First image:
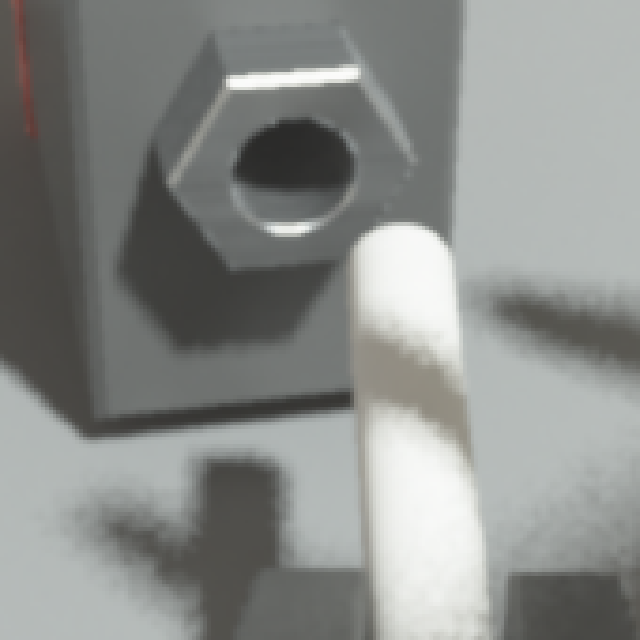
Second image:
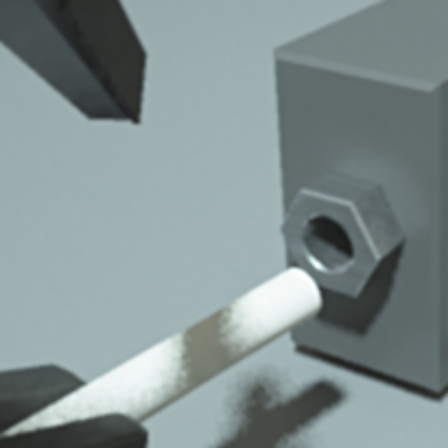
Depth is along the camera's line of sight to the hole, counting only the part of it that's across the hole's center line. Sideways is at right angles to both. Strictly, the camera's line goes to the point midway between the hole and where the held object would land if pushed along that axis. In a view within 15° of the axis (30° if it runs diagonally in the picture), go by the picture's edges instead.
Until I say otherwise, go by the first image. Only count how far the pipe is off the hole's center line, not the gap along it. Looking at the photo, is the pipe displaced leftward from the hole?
No

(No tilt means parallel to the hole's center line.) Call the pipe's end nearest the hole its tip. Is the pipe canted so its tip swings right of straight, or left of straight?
Right

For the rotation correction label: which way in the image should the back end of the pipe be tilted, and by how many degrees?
Right, 10°

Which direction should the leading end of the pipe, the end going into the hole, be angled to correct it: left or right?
left

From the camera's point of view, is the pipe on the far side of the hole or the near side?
The far side

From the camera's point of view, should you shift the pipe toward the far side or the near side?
The near side
